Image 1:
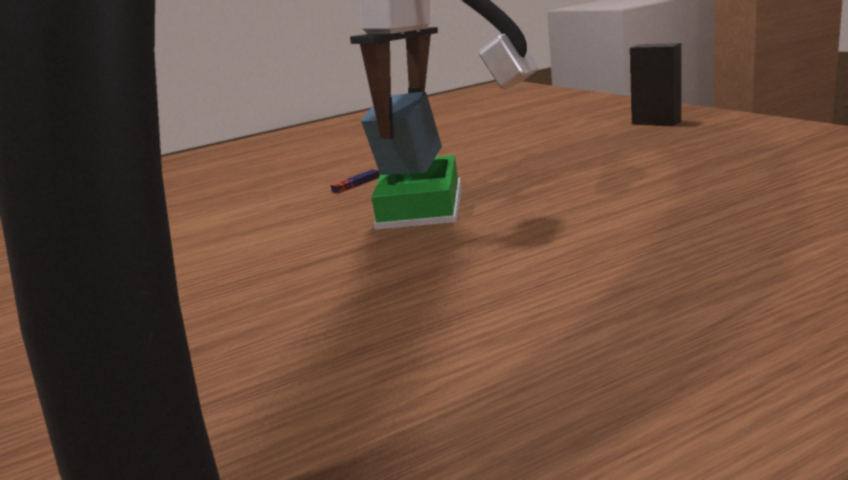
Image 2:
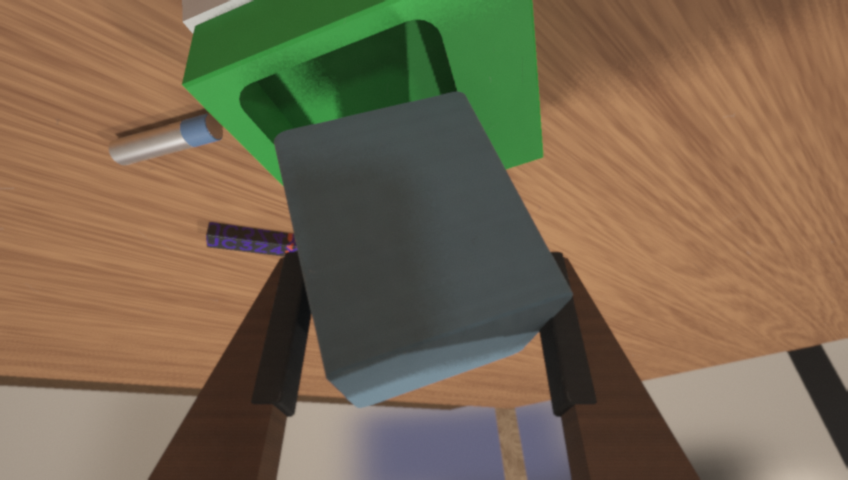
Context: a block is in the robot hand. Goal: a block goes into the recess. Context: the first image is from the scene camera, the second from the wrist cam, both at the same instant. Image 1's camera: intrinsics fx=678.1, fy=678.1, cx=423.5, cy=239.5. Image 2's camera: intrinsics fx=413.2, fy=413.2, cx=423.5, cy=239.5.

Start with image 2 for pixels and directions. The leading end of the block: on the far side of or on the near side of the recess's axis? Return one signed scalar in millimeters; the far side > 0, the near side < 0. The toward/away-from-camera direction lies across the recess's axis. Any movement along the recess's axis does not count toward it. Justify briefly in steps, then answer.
Image 2: leading end at (380, 172), recess at (371, 131)
Image 1: leading end at (411, 160), recess at (418, 171)
Let g be the gap along the axis, d the offset away from image 2's camera, and s the offset to the right in image 2
s ≈ 1.0 mm
In image 2 it looks 11.8 mm out along the axis: 0.68 g + 0.73 d = 11.8
In image 1 it looks -4.9 mm across the axis (right is positive): -0.89 d - 0.45 s = -4.9
Solving: g = 12.0 mm, d = 5.0 mm
Answer: 5.0
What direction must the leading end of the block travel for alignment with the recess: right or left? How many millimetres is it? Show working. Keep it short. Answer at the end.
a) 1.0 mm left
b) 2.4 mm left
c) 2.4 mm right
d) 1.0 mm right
Leading end at (380, 172), recess at (371, 131)
Gap along the axis ≈ 12.1 mm
Pushed straight in, it lands at (376, 143)
Its miss has a component of 3.4 px right
Scale that way ≈ 3.28 px/mm
Offset = 3.4 / 3.28 = 1.0 mm
Answer: a
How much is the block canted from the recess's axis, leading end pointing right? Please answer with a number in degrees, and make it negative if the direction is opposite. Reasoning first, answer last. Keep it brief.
Leading end at (380, 172)
50 mm back along its center line: (437, 330)
If it were straight, that would be at (402, 334)
The difference has a component of 35.5 px right
At about 4.21 px/mm, that's 35.5 / 4.21 = 8.4 mm
Its rear end leans asin(8.4 / 50) = 10° that way, so its leading end points left
Answer: -10
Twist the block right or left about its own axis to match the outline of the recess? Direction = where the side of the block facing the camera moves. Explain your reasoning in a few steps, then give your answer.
Across its leading end, its midline runs from (297, 193) to (457, 152)
Matched to the recess, that would run from (307, 206) to (455, 137)
So it's rolled about 17° right
Answer: left
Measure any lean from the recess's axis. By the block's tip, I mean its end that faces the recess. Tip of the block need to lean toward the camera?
No
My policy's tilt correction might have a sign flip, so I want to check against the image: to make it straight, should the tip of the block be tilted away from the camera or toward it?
The tip should be tilted away from the camera.
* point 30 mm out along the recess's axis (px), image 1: (413, 142)
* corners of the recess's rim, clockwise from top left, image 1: (394, 163), (448, 158), (444, 179), (385, 185)
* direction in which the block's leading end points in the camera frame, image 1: [0.27, 0.79, 0.55]
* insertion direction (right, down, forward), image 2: [-0.16, -0.84, 0.52]
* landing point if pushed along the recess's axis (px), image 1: (413, 171)
